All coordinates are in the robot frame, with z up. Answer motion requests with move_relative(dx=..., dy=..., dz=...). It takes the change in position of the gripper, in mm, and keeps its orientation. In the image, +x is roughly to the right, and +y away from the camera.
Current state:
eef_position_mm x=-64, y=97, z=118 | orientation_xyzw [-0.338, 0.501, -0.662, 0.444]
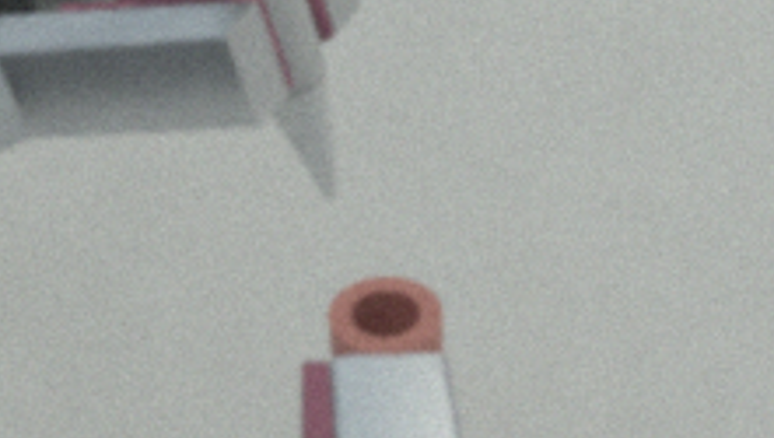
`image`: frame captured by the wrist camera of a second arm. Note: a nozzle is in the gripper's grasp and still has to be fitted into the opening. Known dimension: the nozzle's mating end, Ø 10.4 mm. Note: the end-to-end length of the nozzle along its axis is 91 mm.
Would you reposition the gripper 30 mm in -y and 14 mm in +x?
move_relative(dx=14, dy=-30, dz=0)

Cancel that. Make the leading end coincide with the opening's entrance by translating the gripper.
move_relative(dx=7, dy=-3, dz=-21)
